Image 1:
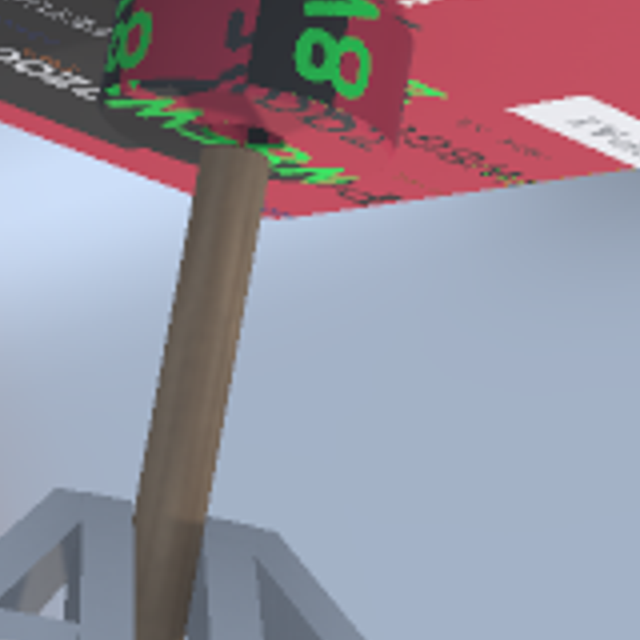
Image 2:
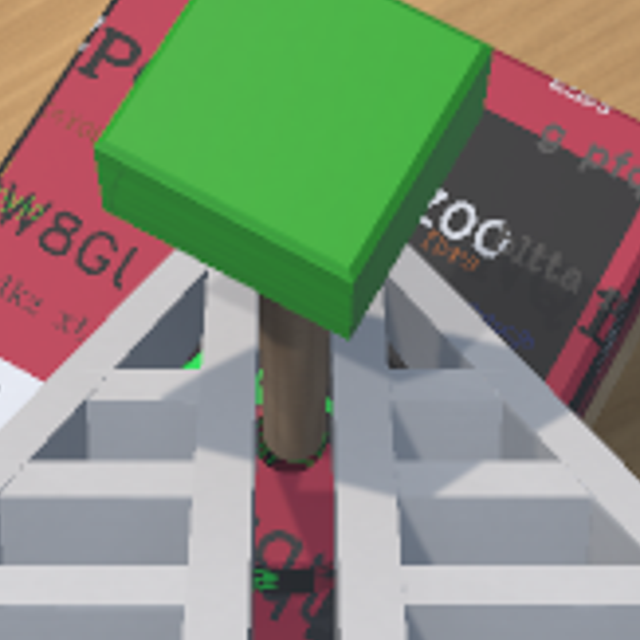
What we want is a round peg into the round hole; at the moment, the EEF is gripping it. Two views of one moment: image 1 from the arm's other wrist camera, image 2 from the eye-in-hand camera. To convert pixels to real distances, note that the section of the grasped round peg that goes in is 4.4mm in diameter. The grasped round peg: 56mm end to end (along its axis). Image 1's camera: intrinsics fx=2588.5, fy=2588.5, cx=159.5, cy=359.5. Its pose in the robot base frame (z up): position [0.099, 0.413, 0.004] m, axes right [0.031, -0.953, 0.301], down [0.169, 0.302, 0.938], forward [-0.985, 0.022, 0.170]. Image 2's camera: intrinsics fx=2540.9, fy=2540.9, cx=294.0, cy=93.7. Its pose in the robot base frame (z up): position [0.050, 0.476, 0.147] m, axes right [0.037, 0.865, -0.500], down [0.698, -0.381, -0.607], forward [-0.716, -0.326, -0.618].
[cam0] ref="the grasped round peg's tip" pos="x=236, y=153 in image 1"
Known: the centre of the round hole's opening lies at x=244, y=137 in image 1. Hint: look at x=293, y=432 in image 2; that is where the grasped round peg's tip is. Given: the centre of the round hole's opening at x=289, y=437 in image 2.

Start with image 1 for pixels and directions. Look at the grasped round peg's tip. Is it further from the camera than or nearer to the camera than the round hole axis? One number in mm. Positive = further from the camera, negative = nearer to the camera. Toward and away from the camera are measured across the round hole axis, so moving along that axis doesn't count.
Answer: 0.0
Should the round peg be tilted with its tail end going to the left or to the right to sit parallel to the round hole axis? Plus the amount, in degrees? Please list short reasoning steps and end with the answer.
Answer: Tip at x=236, y=153
30 mm back along its center line: x=148, y=628
If it were straight, that would be at x=149, y=628
The difference has a component of 0.9 px to the left
At about 16.65 px/mm, that's 0.9 / 16.65 = 0.1 mm
Its tail end leans asin(0.1 / 30) = 0° that way
Answer: 0 degrees
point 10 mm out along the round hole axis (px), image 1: x=216, y=290
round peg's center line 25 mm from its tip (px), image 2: x=294, y=306
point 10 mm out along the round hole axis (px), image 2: x=289, y=391
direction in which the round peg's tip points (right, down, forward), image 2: [0.00, 0.43, 0.90]
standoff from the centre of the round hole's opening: 1.2 mm
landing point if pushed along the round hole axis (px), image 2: x=293, y=437
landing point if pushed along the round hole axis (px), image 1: x=240, y=136
